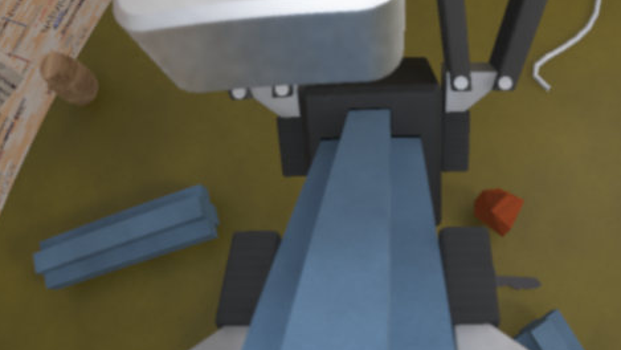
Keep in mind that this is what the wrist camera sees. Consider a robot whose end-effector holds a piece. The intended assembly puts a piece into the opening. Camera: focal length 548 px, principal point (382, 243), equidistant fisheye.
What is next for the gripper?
It's lined up and straight, so guide it straight in.
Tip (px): (371, 157)
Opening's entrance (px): (371, 156)
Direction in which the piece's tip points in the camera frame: [0.01, -0.46, 0.89]
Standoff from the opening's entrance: 1.6 mm
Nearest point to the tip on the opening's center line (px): (371, 157)
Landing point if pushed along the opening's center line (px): (371, 156)
